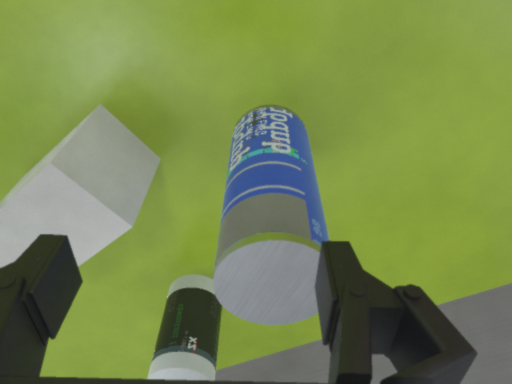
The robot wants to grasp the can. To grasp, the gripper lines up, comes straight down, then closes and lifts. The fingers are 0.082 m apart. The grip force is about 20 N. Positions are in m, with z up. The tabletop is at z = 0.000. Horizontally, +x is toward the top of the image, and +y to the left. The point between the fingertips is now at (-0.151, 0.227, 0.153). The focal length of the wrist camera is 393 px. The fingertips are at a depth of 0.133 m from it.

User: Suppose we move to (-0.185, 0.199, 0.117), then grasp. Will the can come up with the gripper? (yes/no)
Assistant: yes

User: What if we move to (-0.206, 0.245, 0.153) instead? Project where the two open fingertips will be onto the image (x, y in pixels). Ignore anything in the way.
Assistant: (67, 353) and (262, 357)

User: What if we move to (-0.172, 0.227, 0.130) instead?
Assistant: (110, 255) and (306, 260)
